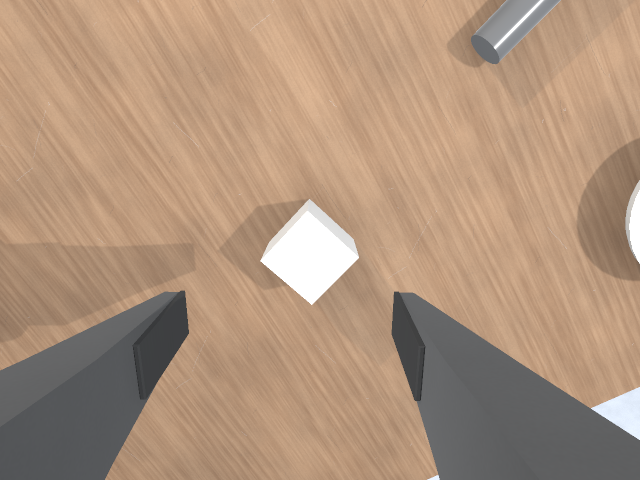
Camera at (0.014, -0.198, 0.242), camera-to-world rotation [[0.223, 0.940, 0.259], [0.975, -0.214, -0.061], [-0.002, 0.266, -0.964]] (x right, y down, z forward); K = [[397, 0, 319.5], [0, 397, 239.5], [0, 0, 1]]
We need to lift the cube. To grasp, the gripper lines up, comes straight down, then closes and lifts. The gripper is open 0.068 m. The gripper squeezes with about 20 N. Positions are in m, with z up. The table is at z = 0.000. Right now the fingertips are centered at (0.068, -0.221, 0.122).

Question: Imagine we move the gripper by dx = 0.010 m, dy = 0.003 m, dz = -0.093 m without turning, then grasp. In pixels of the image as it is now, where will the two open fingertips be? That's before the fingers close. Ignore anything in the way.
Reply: (251, 254) and (371, 255)

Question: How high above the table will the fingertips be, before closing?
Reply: 0.029 m

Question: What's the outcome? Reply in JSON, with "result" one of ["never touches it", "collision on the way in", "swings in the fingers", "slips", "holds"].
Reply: {"result": "holds"}

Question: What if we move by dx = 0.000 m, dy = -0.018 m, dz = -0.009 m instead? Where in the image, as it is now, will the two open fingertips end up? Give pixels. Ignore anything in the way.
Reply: (148, 312) and (339, 312)

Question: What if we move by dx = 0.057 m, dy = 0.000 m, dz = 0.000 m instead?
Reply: (235, 450) and (419, 451)

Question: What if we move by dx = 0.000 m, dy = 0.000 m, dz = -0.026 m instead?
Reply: (208, 282) and (380, 283)
